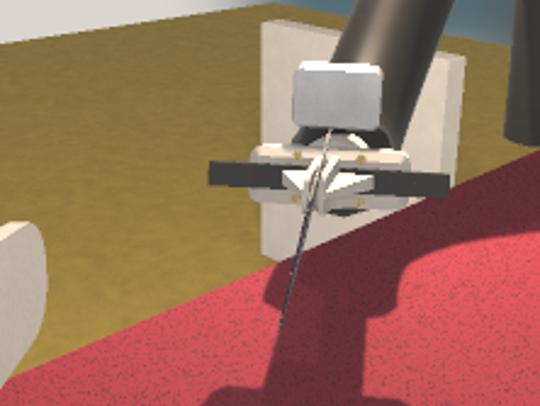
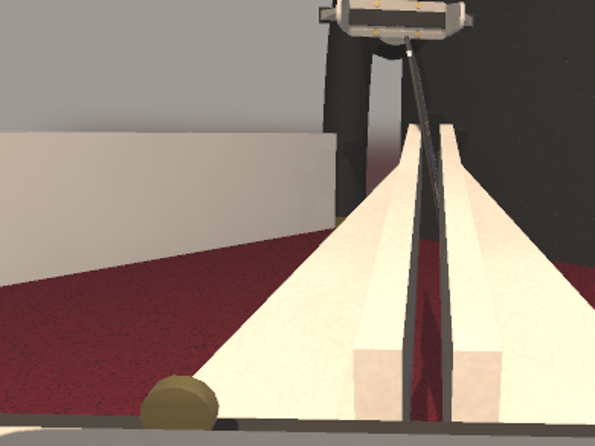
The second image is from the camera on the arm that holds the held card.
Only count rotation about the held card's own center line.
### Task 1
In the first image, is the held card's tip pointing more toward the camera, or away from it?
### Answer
Toward

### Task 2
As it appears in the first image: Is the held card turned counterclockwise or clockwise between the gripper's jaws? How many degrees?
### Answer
Clockwise, 11°
